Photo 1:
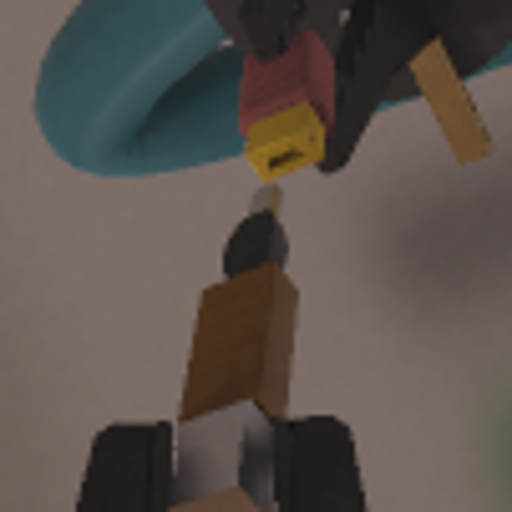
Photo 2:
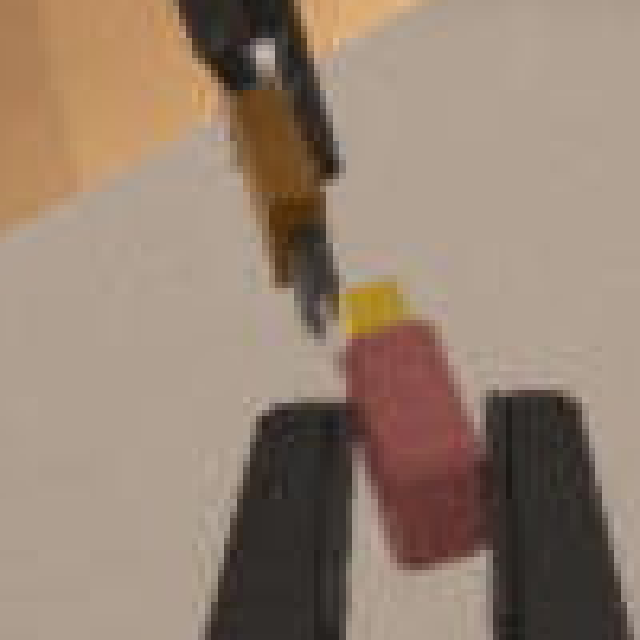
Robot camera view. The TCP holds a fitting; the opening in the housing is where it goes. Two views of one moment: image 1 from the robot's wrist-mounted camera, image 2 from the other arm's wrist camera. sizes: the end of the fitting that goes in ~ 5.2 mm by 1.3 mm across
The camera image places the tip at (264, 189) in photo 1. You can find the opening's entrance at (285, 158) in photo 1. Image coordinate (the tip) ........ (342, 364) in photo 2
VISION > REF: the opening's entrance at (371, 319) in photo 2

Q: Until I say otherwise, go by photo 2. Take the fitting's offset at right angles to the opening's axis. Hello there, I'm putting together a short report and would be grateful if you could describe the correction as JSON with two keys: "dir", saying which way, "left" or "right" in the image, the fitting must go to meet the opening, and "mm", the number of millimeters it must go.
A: {"dir": "right", "mm": 3.8}
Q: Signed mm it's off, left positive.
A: 3.8 mm
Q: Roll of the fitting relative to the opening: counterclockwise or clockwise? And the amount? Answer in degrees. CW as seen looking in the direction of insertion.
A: Can't tell exactly from this view: probably between 24° clockwise and 7° counterclockwise. I'd look again from closer, or from another side.
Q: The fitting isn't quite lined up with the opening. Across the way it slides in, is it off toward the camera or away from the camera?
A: away
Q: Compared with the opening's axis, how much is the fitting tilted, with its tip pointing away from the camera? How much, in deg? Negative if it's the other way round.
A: -3
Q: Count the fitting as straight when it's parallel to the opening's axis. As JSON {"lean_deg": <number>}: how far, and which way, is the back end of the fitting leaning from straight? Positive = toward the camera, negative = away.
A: {"lean_deg": -3}
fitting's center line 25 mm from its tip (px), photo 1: (245, 322)
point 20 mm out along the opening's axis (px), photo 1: (280, 256)
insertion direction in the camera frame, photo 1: [0.03, -0.54, 0.84]
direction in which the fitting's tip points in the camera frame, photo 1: [0.08, -0.56, 0.82]
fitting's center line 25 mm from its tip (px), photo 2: (291, 212)
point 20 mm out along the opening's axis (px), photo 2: (324, 189)
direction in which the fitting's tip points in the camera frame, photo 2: [0.27, 0.42, -0.87]
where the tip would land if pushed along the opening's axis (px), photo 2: (342, 365)
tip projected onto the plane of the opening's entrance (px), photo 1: (265, 188)
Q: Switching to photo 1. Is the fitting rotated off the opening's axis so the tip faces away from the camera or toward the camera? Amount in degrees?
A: toward, 2°
